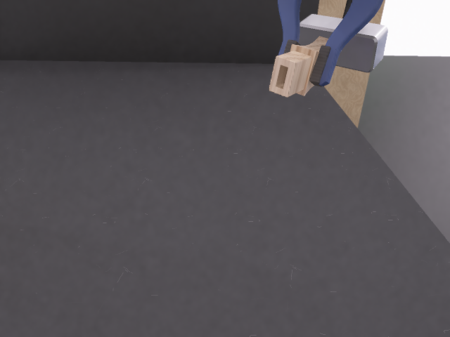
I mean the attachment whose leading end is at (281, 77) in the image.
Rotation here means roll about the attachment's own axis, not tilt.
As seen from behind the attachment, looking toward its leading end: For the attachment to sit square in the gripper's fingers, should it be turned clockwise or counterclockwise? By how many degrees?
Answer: Clockwise, 6 degrees

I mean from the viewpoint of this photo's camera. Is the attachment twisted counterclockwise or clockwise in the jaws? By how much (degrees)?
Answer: Clockwise, 6 degrees

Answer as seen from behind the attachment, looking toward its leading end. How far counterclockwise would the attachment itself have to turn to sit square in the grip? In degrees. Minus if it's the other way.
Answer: -6

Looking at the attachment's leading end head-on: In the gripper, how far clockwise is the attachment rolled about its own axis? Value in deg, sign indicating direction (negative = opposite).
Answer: 6
